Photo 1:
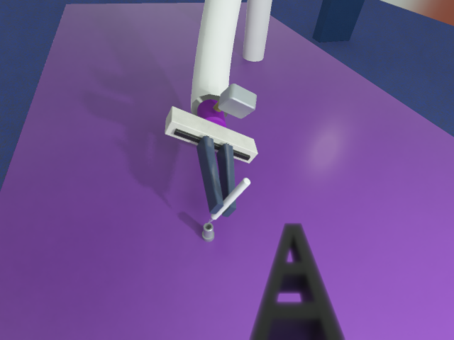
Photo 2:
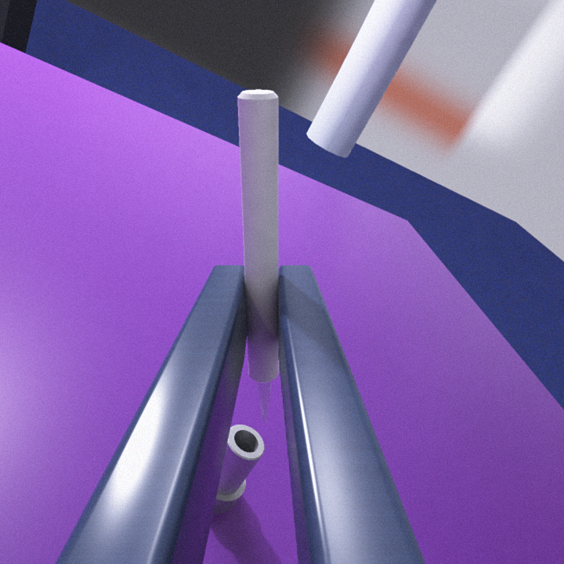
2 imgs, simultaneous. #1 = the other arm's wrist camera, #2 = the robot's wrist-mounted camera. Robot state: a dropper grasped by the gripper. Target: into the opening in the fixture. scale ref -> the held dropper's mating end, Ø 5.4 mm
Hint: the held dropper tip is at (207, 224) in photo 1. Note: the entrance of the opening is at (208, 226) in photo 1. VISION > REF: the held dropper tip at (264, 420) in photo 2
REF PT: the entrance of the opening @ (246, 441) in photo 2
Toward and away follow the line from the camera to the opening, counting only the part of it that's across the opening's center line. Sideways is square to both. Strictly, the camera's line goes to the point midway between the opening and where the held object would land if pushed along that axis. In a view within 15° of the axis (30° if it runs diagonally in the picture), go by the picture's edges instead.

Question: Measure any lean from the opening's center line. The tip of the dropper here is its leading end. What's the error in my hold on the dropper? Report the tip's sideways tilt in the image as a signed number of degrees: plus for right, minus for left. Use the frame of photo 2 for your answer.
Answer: 25.4°
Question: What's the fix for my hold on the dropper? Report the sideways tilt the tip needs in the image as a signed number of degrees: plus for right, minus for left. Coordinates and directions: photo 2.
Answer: -25.4°
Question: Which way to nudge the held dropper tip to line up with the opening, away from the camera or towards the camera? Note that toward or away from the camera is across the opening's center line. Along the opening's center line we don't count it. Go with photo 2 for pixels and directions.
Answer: Towards
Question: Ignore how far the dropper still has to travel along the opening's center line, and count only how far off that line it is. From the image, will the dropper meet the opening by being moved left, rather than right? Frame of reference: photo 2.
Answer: Yes
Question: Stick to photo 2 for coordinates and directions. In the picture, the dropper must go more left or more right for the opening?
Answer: More left
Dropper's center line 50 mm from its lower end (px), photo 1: (226, 203)
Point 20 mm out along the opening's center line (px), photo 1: (208, 218)
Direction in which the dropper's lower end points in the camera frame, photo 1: [-0.51, 0.63, 0.59]
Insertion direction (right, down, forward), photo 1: [-0.06, 0.70, 0.71]
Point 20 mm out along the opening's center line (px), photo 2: (275, 398)
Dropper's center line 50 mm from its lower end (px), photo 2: (261, 276)
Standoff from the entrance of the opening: 0.91 cm
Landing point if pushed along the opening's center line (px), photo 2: (251, 439)
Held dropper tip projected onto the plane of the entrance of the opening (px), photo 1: (207, 227)
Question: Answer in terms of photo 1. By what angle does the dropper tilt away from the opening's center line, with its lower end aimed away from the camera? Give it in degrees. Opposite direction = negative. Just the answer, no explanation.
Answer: -0.9
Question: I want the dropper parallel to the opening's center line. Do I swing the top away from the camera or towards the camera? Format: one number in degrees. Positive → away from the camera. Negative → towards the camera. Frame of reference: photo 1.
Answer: -0.9
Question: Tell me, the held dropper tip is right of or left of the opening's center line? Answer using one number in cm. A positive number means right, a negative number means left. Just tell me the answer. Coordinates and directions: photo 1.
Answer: -0.17
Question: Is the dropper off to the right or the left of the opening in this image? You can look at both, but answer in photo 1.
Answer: The left
